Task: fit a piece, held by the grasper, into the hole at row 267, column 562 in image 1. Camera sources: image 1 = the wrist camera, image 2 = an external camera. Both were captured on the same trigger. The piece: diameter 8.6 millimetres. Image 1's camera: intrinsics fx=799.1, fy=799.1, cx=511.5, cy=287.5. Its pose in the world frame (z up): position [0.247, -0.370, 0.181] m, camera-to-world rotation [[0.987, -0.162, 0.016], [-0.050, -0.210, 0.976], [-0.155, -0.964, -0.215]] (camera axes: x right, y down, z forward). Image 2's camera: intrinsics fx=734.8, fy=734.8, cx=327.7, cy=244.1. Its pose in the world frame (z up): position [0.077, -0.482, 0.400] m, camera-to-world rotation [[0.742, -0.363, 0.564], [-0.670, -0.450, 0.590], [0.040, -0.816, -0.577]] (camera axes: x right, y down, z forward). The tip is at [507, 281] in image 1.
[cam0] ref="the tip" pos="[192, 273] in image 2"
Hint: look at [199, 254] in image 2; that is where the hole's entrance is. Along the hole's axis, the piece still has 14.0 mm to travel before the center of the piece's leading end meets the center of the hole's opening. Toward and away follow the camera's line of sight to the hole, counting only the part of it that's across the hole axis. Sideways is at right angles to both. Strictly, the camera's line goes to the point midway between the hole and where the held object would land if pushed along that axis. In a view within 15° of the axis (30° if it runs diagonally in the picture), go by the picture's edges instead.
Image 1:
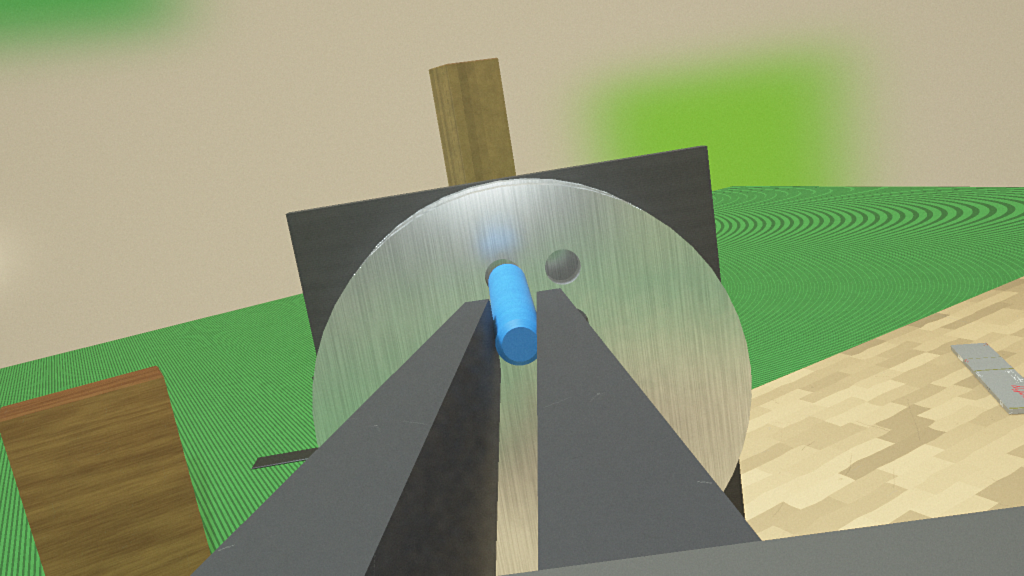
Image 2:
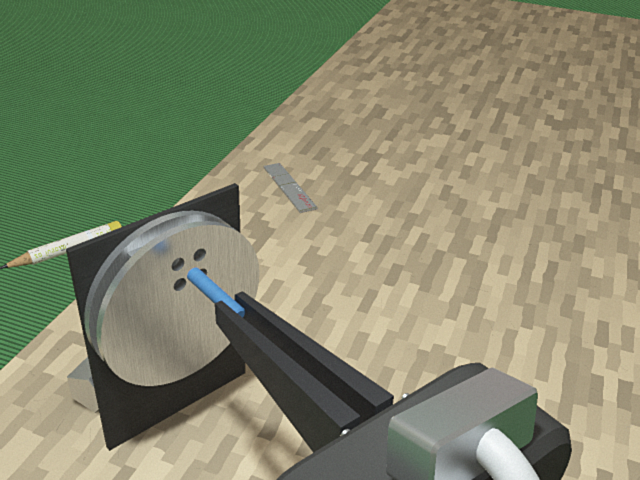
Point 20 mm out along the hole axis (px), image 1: [573, 283]
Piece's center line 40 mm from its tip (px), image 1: [518, 335]
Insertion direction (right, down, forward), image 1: [-0.05, -0.21, 0.98]
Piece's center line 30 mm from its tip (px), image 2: [223, 301]
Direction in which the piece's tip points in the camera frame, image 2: [-0.67, -0.49, 0.56]
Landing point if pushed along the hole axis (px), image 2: [178, 261]
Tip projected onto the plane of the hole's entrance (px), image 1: [504, 269]

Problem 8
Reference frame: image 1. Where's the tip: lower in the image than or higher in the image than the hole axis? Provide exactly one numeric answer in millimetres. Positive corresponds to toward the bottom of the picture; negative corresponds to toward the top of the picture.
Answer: 0.5

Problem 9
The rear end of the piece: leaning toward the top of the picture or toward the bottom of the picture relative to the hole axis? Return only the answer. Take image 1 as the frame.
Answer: Down

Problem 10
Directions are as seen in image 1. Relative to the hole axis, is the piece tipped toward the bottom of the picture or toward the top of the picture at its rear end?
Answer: Down

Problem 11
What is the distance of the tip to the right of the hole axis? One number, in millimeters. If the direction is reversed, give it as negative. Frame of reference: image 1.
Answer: -14.3

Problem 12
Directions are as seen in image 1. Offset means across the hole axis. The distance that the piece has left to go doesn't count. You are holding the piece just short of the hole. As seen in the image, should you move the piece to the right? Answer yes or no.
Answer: Yes
